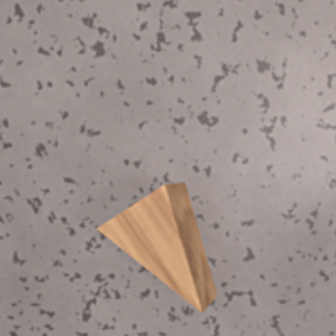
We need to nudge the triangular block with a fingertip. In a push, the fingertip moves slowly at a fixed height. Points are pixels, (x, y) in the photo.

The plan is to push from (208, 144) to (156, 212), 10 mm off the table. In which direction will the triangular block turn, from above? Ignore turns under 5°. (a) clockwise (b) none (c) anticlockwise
c

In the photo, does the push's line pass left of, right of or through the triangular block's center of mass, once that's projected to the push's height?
Left of it
